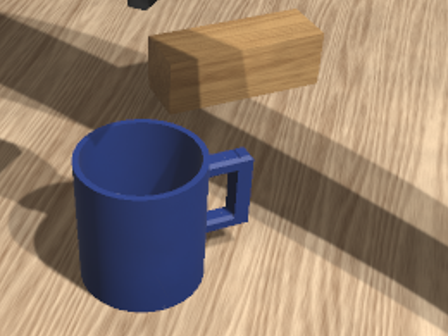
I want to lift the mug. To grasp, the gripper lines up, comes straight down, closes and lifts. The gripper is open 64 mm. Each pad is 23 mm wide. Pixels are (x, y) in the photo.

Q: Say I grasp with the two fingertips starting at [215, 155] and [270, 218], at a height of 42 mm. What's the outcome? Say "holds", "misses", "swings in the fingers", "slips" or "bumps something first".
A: holds
